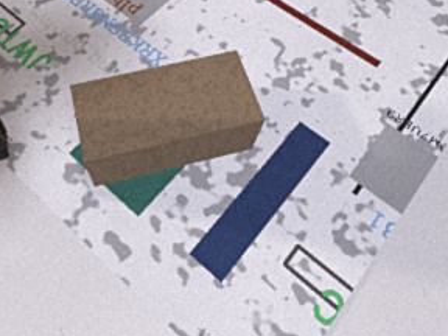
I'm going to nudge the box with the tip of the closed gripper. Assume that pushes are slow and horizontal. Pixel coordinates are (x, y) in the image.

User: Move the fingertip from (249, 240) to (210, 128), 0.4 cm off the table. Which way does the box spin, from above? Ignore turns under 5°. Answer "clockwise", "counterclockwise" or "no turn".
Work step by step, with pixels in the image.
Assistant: In the image, it goes mostly up.
The center of mass is at (165, 118). Projected to the push's height, it's at (165, 129).
The push's line passes right of the center of mass.
Pushing up, right of the center of mass, turns it counterclockwise.
Answer: counterclockwise
